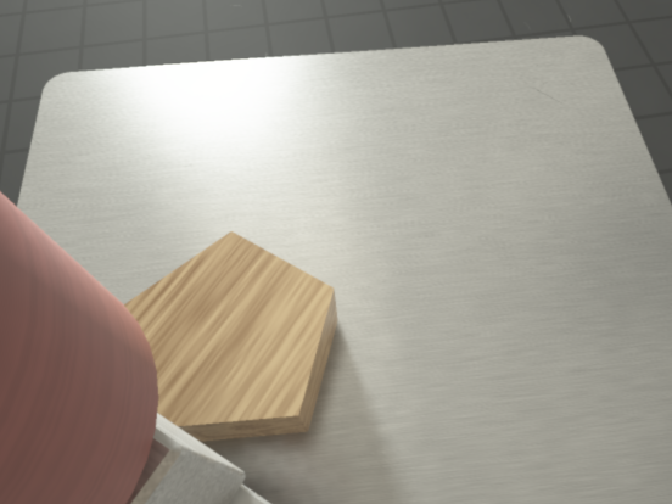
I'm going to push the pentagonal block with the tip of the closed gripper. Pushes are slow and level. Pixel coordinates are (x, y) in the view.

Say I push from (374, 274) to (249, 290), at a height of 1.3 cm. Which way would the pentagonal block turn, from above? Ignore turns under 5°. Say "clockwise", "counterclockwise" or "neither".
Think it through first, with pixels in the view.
In the view, it goes mostly left.
The center of mass is at (239, 343).
The push's line passes above the center of mass.
Pushing left, above the center of mass, turns it counterclockwise.
Answer: counterclockwise
